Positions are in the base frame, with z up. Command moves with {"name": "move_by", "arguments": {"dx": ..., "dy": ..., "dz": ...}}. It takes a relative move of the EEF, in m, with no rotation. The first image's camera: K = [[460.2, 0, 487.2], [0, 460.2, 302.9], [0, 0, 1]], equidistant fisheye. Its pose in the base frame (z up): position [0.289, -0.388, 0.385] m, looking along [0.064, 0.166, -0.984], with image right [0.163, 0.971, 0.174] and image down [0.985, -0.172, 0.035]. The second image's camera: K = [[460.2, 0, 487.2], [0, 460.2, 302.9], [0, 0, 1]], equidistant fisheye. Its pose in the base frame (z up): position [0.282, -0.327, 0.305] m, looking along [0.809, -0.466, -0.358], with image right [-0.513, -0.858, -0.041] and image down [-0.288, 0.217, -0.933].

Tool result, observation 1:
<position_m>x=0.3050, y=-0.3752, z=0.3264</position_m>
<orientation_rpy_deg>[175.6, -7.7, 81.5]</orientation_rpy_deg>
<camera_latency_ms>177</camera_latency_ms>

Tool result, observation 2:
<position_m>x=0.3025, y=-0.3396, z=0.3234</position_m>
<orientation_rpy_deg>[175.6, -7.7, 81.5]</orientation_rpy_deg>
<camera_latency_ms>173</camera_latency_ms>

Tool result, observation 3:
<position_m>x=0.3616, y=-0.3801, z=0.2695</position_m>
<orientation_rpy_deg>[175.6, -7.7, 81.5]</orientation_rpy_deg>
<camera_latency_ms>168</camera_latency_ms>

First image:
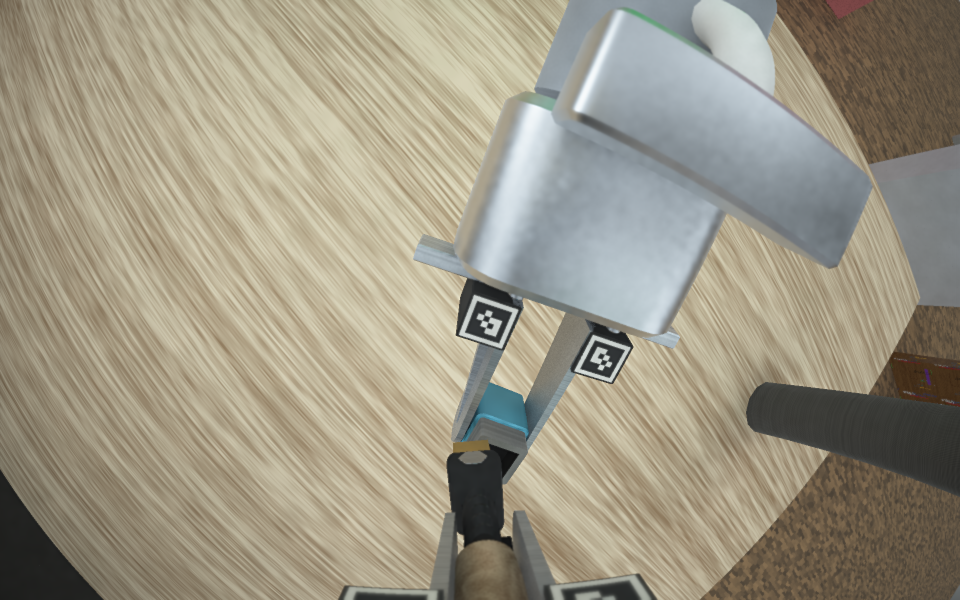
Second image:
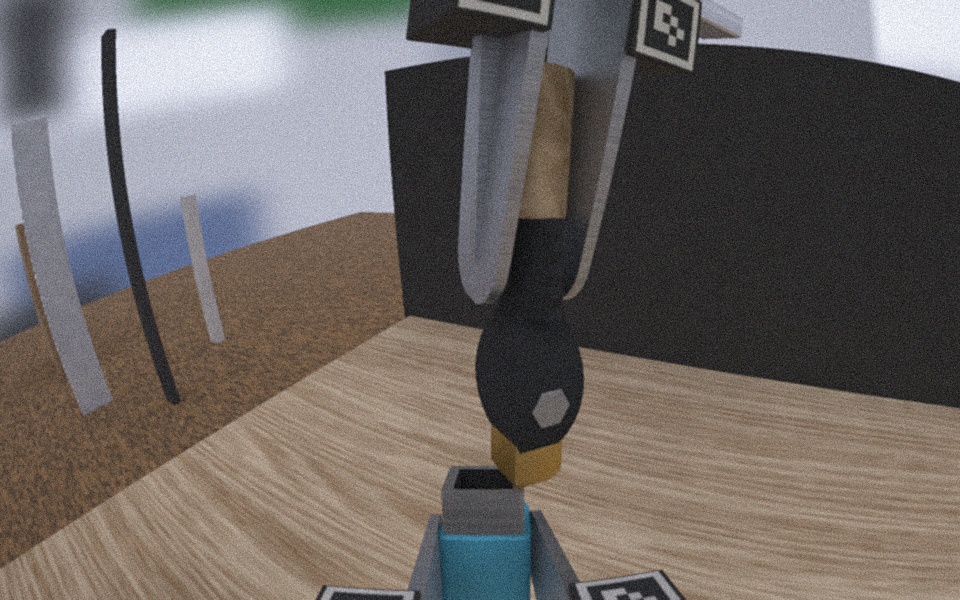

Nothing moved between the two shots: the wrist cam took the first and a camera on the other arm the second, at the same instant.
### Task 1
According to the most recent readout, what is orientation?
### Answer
[175.6, -7.7, 81.5]
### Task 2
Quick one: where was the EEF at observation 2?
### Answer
x=0.3025, y=-0.3396, z=0.3234
